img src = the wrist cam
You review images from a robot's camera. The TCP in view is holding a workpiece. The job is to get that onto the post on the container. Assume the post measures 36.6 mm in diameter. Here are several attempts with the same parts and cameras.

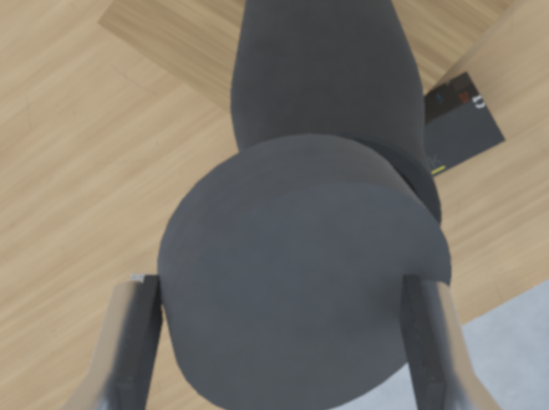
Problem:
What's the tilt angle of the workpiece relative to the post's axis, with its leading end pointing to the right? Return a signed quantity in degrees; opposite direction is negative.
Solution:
-17

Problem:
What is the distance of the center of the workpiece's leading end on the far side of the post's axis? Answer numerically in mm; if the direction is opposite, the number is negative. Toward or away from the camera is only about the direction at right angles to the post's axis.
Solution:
-6.3
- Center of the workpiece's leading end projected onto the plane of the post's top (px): (289, 196)

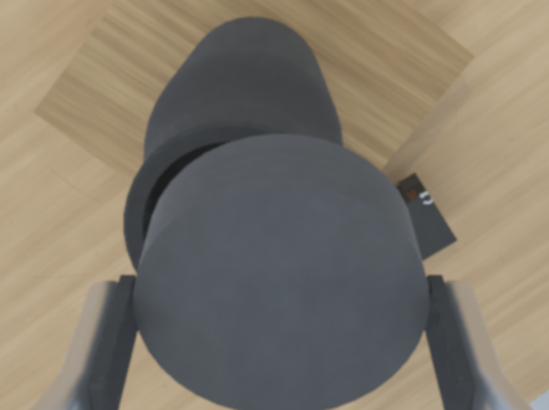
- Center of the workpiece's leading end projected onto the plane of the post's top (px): (280, 231)

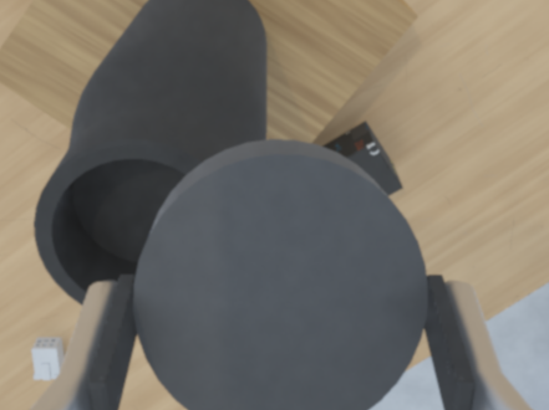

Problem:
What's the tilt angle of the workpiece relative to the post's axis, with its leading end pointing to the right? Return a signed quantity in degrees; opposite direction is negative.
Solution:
0

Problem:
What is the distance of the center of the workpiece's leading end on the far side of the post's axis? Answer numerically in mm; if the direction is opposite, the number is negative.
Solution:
-6.6
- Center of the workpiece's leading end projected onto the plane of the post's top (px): (276, 222)

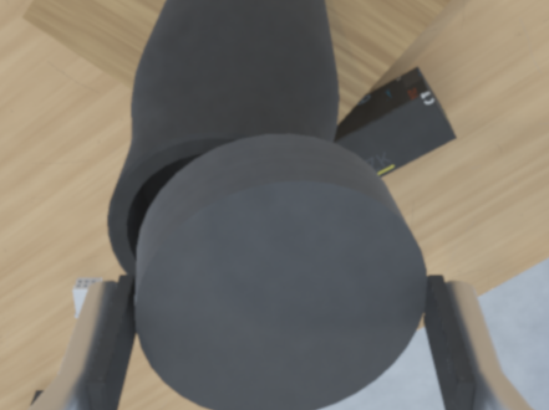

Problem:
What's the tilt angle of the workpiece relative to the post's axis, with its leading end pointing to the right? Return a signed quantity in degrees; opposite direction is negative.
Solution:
-9

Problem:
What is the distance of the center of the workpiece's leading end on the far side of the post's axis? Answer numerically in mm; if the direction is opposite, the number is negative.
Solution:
-0.9
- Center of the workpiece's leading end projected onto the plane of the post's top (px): (271, 232)

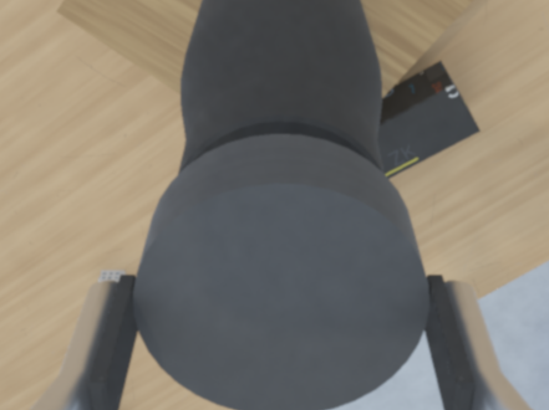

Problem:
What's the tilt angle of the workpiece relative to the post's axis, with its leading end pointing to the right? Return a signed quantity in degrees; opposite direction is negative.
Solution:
0

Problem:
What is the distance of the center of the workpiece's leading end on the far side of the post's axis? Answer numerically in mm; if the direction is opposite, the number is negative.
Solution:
0.0
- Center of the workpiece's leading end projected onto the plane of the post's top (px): (281, 214)

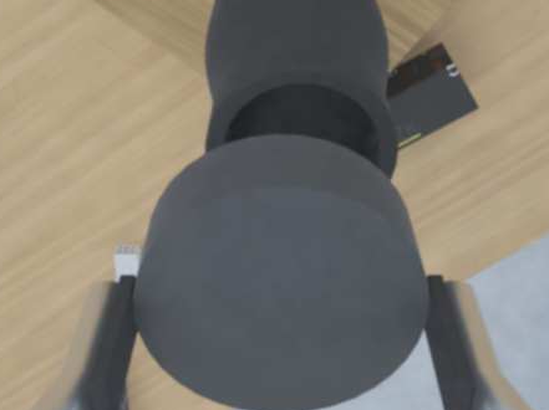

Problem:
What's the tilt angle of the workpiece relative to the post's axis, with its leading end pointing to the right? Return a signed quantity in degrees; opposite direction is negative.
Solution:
-1

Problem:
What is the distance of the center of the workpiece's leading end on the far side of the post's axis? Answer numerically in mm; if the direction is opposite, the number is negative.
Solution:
+0.6
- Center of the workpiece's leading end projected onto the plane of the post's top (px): (280, 158)
